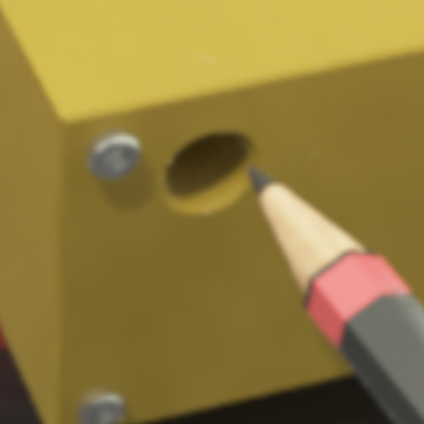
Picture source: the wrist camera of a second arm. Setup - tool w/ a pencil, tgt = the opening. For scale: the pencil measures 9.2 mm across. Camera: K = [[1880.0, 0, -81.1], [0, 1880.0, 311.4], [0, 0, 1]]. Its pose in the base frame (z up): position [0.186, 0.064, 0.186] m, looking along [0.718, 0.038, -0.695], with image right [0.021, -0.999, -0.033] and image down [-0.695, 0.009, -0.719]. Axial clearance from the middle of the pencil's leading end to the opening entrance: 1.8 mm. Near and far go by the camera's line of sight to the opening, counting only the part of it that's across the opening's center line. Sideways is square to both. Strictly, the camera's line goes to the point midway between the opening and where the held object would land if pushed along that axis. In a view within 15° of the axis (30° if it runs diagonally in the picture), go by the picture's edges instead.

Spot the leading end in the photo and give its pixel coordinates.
(250, 168)

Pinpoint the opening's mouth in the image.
(210, 173)

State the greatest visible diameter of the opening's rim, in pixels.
90 px

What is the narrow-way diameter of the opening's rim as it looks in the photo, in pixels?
62 px

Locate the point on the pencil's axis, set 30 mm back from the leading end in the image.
(406, 361)

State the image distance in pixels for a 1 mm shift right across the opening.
9.3

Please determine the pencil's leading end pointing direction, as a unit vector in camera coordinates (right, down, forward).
[-0.41, -0.68, 0.60]

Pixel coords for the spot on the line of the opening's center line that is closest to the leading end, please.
(216, 183)

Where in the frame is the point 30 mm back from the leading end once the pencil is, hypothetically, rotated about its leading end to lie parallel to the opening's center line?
(370, 355)

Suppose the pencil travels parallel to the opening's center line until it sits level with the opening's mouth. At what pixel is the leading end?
(243, 158)

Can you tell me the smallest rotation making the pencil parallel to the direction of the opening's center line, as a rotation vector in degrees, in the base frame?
[-1, 5, -9]

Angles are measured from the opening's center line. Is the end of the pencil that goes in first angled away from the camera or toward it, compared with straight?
toward

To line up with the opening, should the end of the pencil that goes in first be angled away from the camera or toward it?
away

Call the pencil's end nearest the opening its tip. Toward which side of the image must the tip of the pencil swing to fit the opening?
Right

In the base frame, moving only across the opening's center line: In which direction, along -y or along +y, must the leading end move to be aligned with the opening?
+y

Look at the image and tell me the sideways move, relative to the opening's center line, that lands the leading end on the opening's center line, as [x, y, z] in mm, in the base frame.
[-1.1, 3.6, -1.2]

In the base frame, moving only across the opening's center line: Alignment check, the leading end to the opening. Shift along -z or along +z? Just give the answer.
-z
